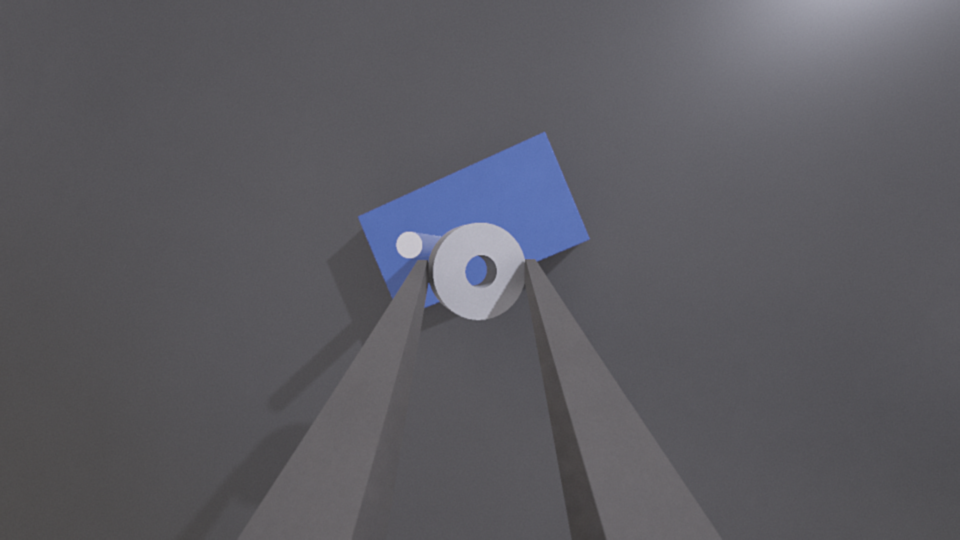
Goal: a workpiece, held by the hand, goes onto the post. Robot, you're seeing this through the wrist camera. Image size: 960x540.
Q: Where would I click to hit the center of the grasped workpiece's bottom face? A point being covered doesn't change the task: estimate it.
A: (471, 270)

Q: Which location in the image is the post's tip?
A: (409, 245)

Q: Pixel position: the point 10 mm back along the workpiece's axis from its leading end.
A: (480, 271)

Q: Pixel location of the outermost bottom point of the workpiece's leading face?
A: (472, 314)

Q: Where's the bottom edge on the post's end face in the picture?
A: (409, 258)

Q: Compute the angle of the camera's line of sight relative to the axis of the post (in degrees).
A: 16

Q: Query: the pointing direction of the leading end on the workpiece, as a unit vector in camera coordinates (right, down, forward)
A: [-0.30, -0.05, 0.95]

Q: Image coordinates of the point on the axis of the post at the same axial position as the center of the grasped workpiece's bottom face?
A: (397, 244)

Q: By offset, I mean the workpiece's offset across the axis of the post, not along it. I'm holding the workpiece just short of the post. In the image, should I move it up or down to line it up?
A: up

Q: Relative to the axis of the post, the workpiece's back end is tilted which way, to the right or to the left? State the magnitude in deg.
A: 24 degrees right

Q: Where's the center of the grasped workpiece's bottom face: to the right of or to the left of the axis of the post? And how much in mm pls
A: 26 mm right

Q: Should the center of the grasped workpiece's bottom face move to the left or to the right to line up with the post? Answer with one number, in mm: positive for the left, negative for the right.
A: 26
